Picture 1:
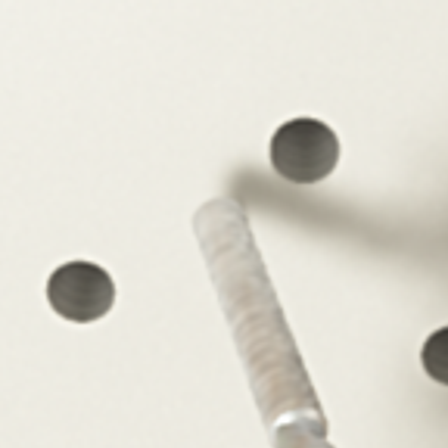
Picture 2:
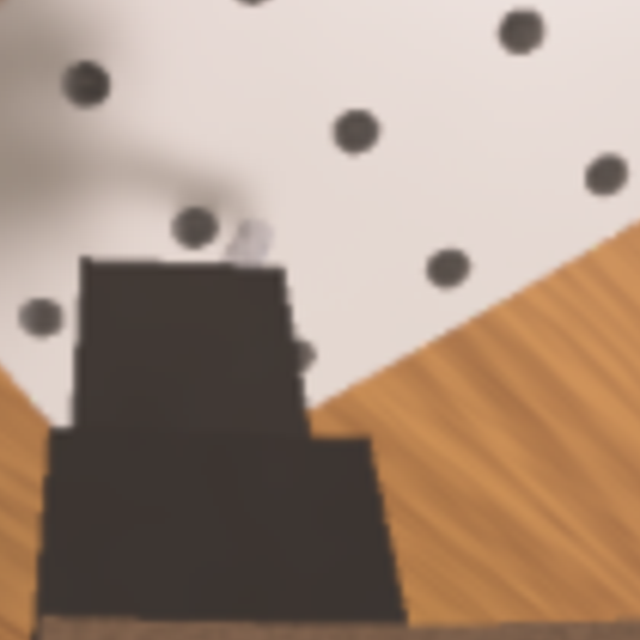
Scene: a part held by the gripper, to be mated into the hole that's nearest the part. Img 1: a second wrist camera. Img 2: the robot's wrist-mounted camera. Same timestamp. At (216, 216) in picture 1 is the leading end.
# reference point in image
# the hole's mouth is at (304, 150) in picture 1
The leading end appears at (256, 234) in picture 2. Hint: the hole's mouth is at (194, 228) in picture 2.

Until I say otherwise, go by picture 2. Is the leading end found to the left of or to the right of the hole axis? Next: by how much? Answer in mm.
8 mm right
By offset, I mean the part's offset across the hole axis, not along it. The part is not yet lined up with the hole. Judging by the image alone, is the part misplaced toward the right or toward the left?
Toward the right
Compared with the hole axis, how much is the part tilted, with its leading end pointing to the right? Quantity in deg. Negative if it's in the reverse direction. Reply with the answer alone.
12.7
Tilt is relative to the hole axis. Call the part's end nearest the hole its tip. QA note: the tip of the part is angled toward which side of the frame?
Right
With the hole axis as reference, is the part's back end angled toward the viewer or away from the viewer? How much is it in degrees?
12.0° toward
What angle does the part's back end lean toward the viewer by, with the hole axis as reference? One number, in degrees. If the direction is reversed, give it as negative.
12.0
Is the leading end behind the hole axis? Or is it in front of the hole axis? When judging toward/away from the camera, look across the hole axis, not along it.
In front
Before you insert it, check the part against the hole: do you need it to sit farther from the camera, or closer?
Farther
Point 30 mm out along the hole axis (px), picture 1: (302, 297)
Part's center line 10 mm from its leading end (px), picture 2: (242, 260)
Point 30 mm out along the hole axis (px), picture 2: (203, 355)
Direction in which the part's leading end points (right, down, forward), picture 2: [0.23, -0.22, 0.95]
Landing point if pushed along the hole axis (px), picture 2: (252, 206)
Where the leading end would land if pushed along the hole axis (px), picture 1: (220, 183)
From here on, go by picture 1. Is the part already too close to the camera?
No
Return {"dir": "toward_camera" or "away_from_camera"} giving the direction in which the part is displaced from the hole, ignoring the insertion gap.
{"dir": "away_from_camera"}
